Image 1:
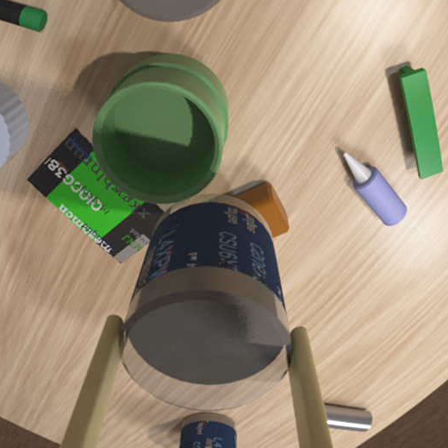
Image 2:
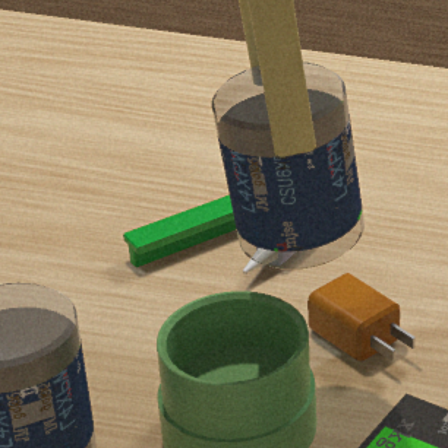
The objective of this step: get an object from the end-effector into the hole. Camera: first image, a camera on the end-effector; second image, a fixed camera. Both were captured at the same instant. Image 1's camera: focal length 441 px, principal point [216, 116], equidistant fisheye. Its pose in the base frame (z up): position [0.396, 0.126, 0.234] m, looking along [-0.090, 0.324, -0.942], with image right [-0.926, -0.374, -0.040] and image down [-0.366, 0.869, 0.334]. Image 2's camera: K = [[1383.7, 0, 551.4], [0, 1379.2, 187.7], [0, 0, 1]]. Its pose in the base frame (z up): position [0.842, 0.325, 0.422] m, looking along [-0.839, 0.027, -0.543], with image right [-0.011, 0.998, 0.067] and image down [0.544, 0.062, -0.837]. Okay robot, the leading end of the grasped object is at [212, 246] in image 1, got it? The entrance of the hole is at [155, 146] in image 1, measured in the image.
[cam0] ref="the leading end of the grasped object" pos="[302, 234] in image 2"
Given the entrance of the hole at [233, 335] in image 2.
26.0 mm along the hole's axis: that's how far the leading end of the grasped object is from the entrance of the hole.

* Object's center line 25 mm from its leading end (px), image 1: [210, 279]
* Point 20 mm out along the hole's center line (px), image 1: [148, 165]
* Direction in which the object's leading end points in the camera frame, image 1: [0.02, -0.23, 0.97]
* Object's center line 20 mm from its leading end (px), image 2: [296, 195]
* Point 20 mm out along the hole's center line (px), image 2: [230, 297]
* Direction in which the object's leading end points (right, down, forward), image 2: [0.04, 0.83, 0.56]
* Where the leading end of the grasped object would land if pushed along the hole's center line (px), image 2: [304, 283]
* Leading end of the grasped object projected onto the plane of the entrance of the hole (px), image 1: [214, 215]
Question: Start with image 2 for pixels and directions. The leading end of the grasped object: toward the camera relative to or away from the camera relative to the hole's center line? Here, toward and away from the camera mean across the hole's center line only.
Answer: Away
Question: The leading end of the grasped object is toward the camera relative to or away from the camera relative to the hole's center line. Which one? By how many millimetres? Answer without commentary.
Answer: Away, 32.5 mm
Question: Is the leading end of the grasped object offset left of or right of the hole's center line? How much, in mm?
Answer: Right, 30.8 mm
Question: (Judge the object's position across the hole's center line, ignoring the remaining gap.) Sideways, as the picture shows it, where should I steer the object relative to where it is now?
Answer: Further left
